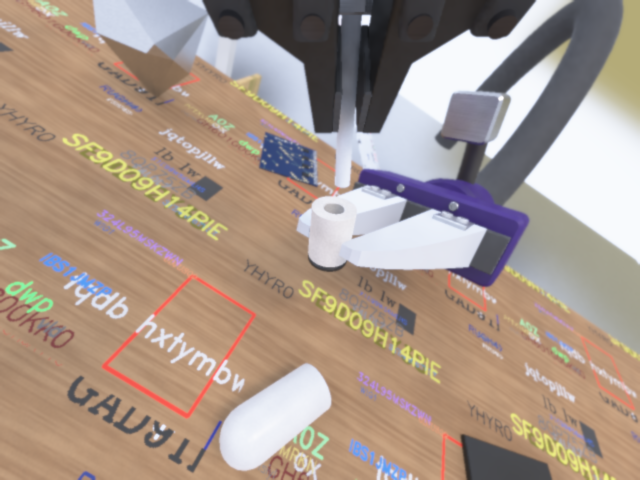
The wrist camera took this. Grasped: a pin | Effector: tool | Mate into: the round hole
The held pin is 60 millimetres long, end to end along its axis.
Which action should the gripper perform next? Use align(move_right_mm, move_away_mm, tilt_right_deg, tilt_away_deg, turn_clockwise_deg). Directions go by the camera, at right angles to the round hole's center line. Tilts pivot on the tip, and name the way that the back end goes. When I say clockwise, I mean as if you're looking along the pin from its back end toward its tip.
align(-1.6, -14.1, 5, 1, 0)
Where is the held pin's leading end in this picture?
(342, 184)
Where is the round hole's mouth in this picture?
(334, 207)
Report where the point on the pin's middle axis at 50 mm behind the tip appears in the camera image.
(351, 20)
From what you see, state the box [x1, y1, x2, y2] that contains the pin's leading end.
[334, 180, 349, 187]
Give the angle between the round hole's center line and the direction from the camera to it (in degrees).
59°
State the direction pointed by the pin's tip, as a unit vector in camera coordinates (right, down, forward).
[0.00, 0.78, 0.63]
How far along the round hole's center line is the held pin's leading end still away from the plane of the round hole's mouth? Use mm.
2.7 mm
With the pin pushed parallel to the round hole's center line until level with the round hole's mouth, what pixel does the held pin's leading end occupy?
(341, 190)
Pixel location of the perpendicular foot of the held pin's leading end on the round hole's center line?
(335, 201)
